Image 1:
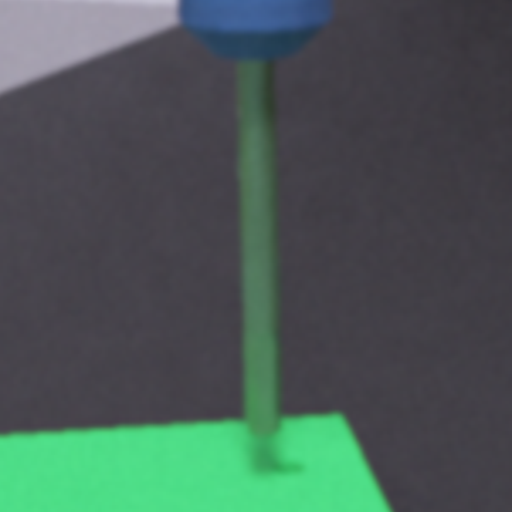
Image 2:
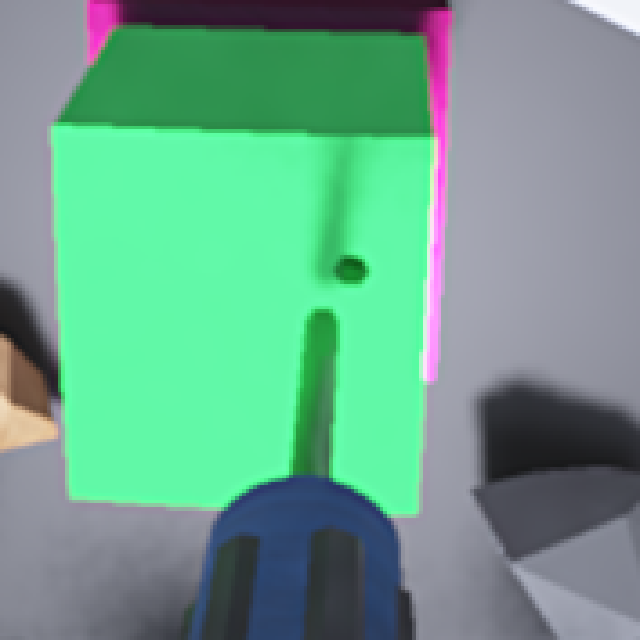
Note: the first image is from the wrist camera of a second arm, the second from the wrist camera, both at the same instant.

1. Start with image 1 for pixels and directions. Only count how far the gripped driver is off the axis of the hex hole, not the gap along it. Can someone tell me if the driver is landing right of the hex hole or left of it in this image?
It's landing left of it.
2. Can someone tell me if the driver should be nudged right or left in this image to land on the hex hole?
It should be nudged right.
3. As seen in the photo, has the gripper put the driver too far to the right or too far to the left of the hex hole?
It has put it too far to the left.
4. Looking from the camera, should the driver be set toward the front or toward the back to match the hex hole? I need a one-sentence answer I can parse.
It should be set toward the back.
